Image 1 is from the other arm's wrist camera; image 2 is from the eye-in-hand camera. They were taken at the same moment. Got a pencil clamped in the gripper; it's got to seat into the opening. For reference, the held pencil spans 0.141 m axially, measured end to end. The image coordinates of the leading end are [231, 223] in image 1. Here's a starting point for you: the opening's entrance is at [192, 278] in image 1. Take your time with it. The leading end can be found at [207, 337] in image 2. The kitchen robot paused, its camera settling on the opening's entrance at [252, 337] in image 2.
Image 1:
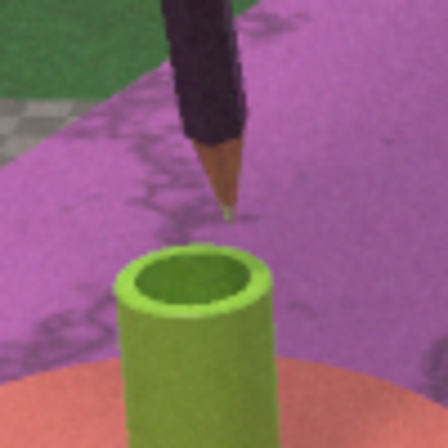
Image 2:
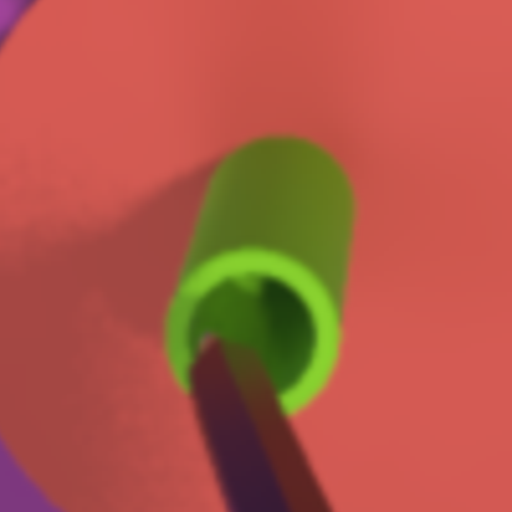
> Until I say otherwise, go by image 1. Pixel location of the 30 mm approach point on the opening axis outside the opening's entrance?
[178, 62]

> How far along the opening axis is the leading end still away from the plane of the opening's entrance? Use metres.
0.007 m

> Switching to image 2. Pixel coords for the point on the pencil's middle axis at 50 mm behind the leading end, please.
[267, 487]

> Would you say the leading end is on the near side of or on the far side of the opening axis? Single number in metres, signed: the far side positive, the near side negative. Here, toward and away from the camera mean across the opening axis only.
-0.002

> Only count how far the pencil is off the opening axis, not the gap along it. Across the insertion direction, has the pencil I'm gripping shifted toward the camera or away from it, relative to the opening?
It has shifted toward the camera.

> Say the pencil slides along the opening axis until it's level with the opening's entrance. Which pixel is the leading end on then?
[215, 309]

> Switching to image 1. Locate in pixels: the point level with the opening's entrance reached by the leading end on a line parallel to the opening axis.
[234, 275]

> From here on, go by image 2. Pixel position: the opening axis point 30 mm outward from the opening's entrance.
[223, 469]

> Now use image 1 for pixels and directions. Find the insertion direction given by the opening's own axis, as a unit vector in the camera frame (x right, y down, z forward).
[0.07, 0.91, 0.42]

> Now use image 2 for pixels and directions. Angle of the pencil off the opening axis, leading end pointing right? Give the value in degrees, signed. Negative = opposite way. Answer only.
-10

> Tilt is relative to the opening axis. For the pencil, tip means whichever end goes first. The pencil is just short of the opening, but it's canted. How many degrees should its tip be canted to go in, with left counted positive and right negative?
-10°

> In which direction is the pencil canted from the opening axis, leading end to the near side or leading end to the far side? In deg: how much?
far side, 12 deg

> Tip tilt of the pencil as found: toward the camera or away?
As found, the tip is tilted 12° away from the camera.

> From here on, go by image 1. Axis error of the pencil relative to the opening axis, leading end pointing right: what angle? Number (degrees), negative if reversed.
+4

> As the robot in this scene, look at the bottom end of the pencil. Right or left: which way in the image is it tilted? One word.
right
